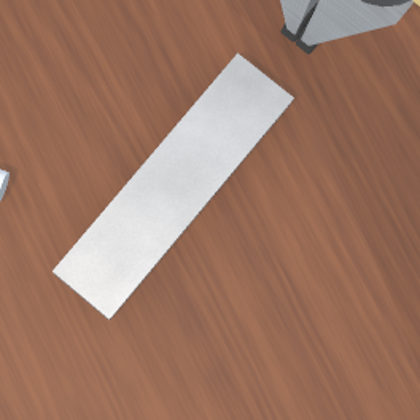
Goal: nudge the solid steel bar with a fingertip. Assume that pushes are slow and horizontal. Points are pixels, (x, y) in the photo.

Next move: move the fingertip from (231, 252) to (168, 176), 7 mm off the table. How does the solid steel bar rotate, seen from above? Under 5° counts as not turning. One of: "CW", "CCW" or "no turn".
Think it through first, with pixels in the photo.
In the photo, it goes mostly up.
The center of mass is at (174, 185).
The push's line passes through the center of mass.
Pushing up, through the center of mass, slides it with almost no turn.
Answer: no turn
